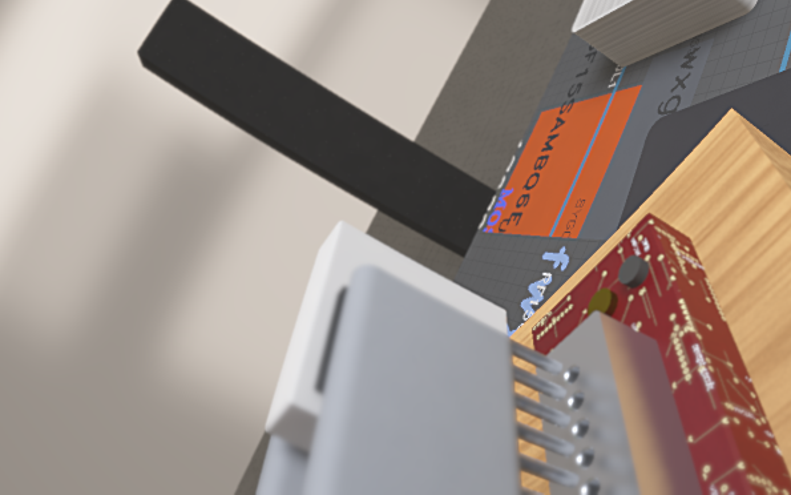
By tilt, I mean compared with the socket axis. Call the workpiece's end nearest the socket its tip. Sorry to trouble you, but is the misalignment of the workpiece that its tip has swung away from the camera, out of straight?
No
